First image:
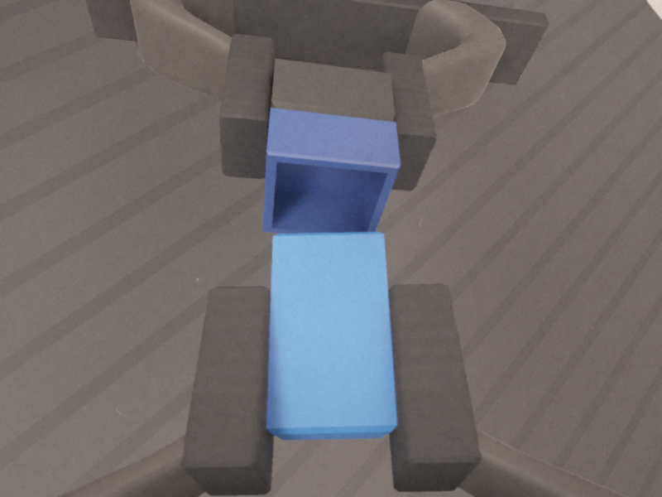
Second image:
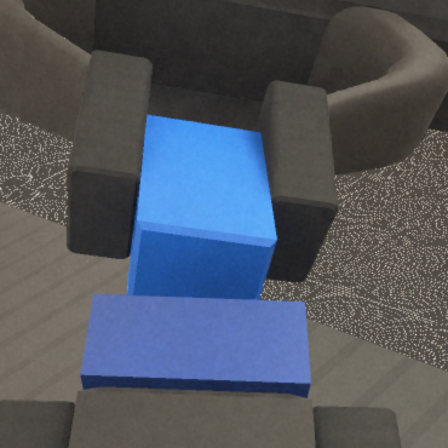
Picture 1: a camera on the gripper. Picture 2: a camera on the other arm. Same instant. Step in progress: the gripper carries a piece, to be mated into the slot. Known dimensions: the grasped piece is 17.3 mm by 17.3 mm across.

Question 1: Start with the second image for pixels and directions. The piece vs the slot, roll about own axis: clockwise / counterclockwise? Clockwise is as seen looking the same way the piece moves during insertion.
Counterclockwise
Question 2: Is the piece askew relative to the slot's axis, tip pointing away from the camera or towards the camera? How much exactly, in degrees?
9.4 degrees towards
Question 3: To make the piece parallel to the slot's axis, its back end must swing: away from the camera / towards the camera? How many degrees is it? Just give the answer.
9.4 degrees towards
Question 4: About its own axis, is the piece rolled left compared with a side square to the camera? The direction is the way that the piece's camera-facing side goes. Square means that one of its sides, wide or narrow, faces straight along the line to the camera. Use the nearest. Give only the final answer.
No
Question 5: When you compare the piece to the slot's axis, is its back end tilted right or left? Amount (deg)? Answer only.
2.1 degrees left
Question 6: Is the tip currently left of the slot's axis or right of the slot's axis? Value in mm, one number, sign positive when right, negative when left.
-0.6
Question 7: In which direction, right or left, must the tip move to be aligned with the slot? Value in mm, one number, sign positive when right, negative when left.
0.6
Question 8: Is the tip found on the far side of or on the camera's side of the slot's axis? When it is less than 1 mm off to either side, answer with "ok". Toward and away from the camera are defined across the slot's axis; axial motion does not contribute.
ok
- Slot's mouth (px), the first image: (325, 202)
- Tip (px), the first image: (328, 252)
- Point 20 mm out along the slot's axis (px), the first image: (325, 298)
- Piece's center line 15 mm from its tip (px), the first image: (330, 338)
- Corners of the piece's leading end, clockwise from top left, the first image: (278, 233), (378, 231), (371, 268), (286, 270)
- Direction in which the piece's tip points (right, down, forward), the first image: [-0.02, -0.91, 0.41]
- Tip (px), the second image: (196, 289)
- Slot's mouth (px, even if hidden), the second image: (197, 358)
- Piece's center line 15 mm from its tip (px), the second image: (195, 224)
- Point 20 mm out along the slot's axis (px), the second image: (202, 241)
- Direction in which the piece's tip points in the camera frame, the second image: [0.01, 0.70, -0.72]
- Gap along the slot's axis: 11.1 mm
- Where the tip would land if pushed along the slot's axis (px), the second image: (192, 357)
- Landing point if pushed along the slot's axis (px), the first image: (328, 202)
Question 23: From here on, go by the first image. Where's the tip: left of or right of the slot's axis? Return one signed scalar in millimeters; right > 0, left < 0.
0.6
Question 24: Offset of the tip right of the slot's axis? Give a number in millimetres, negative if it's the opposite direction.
0.6
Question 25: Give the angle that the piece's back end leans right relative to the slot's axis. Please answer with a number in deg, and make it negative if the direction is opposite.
1.0
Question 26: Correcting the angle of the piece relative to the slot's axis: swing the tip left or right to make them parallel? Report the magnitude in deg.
1.0 degrees right
